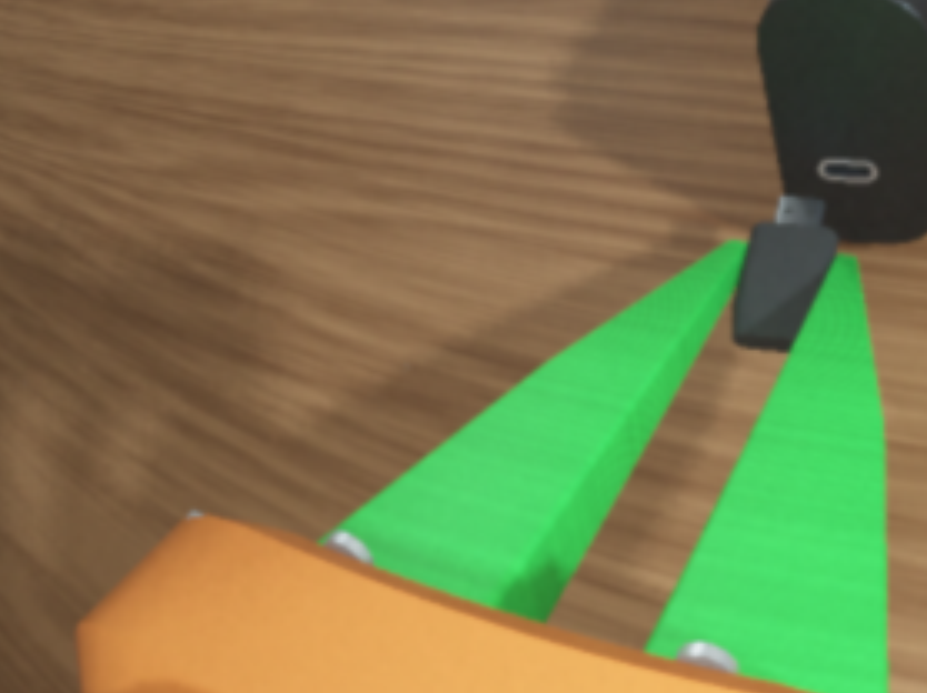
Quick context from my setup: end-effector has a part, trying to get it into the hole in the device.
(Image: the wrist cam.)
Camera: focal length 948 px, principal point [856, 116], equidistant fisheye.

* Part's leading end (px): [802, 201]
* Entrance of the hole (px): [847, 170]
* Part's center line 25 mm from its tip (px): [776, 321]
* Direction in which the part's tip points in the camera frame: [0.13, -0.71, 0.69]
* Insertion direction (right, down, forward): [0.18, -0.60, 0.78]
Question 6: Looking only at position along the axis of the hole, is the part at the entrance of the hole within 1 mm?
No
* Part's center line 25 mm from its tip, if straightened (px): [767, 306]
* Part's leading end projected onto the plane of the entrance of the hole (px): [811, 175]
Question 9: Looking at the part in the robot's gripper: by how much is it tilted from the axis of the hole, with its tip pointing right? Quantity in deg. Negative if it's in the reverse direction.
-5
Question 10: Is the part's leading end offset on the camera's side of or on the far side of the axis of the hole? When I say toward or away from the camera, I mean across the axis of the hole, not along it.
Far side
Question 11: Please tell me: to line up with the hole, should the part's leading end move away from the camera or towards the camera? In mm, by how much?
Towards, 3.8 mm
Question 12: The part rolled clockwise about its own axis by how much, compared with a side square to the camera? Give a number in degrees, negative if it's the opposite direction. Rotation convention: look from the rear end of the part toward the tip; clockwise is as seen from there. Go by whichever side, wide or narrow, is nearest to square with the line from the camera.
-13
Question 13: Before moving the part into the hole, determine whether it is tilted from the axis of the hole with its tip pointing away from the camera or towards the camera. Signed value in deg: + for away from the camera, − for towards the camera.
-8
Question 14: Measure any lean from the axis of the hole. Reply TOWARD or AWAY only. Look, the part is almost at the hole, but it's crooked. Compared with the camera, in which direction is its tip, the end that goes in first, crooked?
TOWARD
